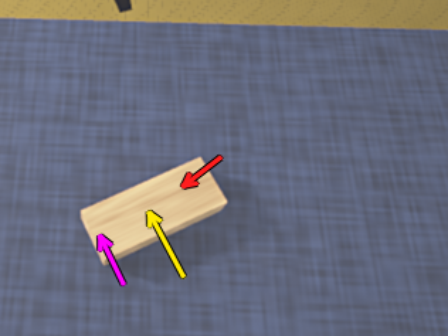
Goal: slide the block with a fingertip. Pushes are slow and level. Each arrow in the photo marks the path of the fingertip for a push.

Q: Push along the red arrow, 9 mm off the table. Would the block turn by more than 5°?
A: No
